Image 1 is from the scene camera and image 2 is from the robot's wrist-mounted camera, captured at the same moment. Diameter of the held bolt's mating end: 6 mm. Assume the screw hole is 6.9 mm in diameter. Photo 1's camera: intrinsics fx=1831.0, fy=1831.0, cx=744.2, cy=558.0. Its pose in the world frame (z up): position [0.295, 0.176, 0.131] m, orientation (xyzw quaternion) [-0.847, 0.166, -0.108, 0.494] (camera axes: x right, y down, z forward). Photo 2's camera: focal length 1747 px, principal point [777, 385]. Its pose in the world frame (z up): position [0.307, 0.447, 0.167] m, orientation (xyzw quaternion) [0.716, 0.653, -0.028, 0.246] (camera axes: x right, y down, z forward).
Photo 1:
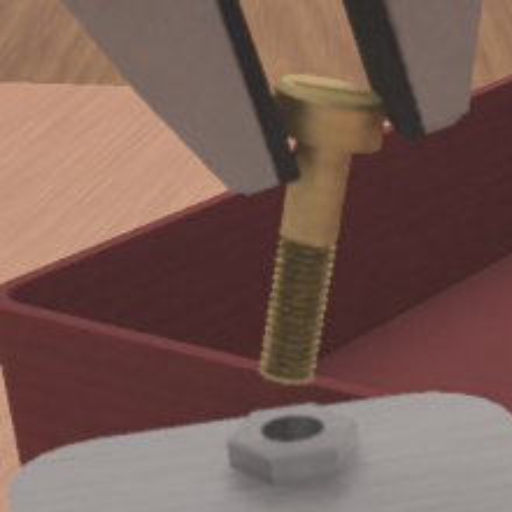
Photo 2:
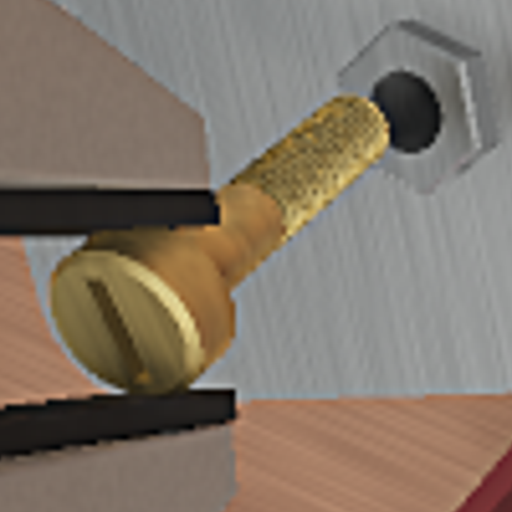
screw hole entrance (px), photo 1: [292, 428]
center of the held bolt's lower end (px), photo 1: [286, 374]
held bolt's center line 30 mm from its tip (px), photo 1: [330, 102]
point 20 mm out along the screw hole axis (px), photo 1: [273, 255]
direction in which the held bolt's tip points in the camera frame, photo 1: [-0.25, 0.89, 0.38]
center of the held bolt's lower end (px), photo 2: [357, 126]
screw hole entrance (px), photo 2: [405, 112]
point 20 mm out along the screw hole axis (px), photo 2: [254, 161]
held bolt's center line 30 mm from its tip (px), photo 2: [131, 320]
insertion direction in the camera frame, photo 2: [0.36, -0.32, 0.88]
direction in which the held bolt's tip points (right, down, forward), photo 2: [0.31, -0.54, 0.78]
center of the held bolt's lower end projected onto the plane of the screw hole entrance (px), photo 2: [403, 111]
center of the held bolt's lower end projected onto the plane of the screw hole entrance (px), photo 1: [292, 429]
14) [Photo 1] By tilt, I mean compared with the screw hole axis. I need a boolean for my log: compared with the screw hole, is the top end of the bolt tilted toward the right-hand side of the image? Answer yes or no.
yes
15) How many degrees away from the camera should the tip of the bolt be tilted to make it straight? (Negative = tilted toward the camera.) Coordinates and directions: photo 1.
2.3°
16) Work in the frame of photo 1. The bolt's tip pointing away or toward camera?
toward
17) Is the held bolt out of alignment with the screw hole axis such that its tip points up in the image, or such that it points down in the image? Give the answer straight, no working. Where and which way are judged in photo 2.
up
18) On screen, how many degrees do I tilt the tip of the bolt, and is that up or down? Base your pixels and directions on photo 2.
14.2°, down
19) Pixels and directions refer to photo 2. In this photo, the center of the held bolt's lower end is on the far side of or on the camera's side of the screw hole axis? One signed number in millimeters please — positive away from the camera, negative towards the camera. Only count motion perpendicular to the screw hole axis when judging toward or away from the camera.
0.2
